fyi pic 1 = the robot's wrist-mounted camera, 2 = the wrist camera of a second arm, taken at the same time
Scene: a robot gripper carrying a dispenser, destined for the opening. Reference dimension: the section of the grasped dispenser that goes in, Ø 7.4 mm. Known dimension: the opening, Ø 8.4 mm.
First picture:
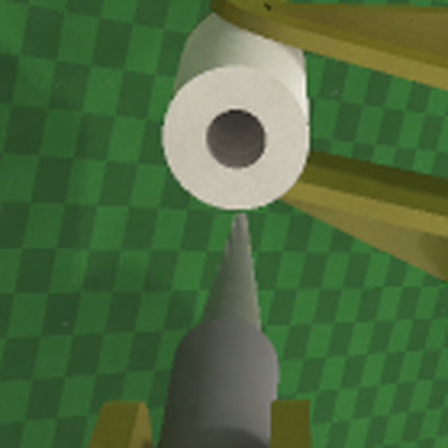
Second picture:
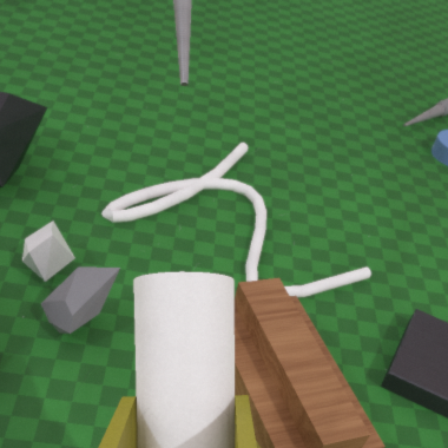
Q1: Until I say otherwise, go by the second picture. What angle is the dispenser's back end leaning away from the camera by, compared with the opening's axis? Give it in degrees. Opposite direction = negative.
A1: 0

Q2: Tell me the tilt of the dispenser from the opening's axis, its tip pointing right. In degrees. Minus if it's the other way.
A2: 0

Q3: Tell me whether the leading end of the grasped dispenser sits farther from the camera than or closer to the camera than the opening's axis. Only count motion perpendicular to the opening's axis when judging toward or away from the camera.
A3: closer

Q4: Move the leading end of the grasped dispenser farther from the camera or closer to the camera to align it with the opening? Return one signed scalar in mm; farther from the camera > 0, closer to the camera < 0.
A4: 1.3
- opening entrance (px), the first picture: (236, 139)
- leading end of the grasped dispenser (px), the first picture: (240, 218)
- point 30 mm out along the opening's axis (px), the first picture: (230, 201)
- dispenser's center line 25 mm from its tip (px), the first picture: (233, 291)
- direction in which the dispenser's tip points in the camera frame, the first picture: [-0.05, -0.43, 0.90]
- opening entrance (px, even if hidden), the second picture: (184, 280)
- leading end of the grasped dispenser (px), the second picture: (184, 84)
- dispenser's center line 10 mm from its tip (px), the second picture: (183, 31)
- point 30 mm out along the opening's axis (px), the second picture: (181, 128)
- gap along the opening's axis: 37.9 mm
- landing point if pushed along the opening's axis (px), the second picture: (187, 279)
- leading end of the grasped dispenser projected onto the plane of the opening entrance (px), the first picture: (246, 137)
